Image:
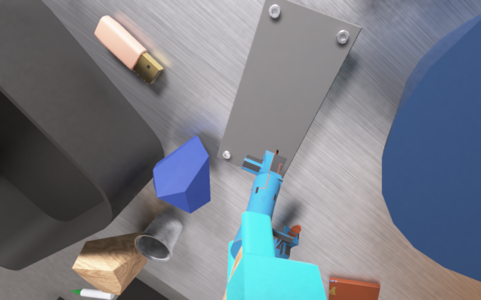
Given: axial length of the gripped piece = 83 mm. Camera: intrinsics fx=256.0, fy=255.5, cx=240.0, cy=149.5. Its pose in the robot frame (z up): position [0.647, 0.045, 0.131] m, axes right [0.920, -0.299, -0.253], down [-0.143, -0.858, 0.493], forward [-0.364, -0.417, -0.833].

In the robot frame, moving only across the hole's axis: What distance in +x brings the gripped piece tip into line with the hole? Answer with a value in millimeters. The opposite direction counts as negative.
-2.5
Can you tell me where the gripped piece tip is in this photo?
[275, 152]
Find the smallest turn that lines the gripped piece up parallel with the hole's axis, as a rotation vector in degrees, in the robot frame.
[1, -1, 0]
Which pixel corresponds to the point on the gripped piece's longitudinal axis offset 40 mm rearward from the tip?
[261, 205]
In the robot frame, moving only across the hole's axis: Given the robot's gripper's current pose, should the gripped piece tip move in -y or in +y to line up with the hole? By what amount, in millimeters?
-y, 6.7 mm
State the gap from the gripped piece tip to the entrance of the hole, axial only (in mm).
10.1 mm
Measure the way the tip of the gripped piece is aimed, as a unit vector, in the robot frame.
[-0.02, -0.01, -1.00]
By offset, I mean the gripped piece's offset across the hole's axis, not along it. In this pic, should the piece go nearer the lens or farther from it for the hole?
Farther
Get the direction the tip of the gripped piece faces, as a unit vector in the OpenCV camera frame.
[0.24, -0.48, 0.84]
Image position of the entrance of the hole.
[276, 154]
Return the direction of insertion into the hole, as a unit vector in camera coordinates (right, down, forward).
[0.25, -0.49, 0.83]
